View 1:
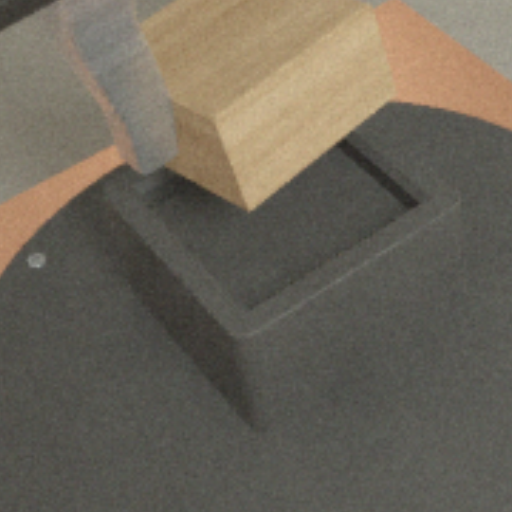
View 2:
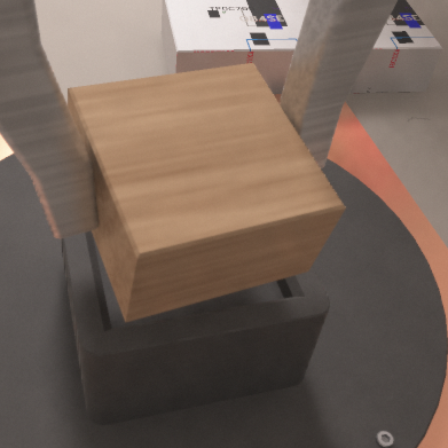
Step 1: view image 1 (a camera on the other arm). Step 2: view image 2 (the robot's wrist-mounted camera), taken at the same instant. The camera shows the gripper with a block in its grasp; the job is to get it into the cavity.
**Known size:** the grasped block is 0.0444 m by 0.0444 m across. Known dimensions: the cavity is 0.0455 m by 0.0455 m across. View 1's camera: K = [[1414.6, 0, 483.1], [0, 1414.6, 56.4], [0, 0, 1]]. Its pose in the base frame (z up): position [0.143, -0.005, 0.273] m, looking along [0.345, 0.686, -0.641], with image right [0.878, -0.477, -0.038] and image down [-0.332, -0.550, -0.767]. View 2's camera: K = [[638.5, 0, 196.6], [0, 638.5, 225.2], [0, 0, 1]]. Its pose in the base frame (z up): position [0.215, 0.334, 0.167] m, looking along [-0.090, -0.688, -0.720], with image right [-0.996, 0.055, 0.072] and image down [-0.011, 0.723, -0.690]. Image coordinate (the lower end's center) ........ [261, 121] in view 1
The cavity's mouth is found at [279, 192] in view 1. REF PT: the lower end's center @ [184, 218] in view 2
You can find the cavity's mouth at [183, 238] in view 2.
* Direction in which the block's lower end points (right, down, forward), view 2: [-0.17, 0.58, 0.79]

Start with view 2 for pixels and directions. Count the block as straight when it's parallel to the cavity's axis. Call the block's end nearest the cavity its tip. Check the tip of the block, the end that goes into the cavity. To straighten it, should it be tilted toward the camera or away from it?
Toward the camera

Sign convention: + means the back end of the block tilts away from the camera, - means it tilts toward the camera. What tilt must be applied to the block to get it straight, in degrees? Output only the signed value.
+7

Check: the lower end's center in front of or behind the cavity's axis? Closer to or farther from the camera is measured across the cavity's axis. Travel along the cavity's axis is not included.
In front

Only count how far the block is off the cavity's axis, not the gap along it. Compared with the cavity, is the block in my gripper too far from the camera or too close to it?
It's too close to the camera.
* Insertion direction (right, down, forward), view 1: [0.04, 0.77, 0.64]

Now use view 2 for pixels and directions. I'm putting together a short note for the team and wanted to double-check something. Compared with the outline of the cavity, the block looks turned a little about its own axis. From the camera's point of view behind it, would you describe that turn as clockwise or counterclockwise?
Counterclockwise

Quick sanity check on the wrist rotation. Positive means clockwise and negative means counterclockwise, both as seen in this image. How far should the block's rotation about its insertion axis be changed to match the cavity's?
9°
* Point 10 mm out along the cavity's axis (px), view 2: [185, 211]
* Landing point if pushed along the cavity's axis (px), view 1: [270, 170]

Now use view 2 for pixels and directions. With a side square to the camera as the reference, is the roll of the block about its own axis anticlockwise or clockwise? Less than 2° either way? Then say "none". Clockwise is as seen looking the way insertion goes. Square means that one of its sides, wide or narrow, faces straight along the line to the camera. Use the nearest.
Anticlockwise
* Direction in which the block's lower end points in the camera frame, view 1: [0.19, 0.80, 0.57]
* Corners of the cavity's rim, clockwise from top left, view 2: [84, 190], [239, 171], [294, 291], [111, 323]
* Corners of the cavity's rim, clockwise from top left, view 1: [141, 187], [304, 98], [419, 197], [249, 301]
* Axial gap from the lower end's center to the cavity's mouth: 15.4 mm
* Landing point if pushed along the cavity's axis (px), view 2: [180, 260]

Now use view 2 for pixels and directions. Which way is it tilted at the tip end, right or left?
left

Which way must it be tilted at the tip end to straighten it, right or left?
right
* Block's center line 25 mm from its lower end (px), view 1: [229, 31]
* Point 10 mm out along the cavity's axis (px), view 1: [273, 160]
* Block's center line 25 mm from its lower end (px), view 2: [203, 146]

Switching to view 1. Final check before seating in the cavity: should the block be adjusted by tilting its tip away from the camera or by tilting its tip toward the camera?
It should be adjusted by tilting its tip 6° away from the camera.

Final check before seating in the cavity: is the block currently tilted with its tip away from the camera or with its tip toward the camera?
It is tilted with its tip 6° toward the camera.

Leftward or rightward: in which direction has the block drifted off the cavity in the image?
Leftward

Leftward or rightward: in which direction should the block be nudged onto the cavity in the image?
Rightward
